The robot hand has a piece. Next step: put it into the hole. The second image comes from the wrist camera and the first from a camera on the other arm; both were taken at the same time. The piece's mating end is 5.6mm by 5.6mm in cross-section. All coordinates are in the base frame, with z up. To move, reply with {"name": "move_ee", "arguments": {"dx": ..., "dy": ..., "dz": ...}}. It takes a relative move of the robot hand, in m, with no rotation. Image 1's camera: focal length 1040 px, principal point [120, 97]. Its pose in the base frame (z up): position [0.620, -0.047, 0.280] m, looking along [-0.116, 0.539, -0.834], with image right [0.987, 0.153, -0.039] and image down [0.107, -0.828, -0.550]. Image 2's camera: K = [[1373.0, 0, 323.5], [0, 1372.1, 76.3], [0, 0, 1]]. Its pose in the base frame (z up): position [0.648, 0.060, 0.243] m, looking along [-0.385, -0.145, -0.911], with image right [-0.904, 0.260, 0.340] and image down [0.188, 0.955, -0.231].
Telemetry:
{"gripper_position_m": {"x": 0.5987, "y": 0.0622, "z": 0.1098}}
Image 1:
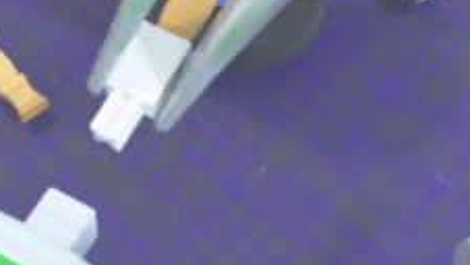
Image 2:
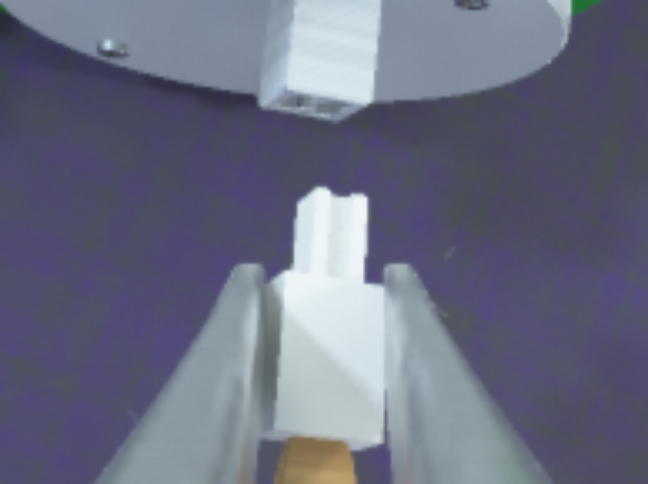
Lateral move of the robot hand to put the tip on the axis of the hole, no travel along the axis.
{"name": "move_ee", "arguments": {"dx": 0.0001, "dy": 0.0000, "dz": -0.0091}}

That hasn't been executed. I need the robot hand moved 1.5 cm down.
{"name": "move_ee", "arguments": {"dx": 0.0000, "dy": 0.0000, "dz": -0.0150}}
